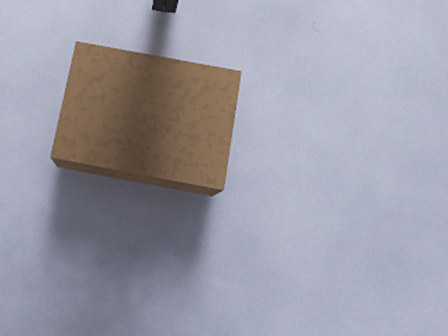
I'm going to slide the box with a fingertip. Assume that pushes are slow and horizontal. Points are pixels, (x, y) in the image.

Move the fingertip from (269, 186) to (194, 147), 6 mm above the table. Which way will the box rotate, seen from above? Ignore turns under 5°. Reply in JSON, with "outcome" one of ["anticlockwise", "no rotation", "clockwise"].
{"outcome": "no rotation"}
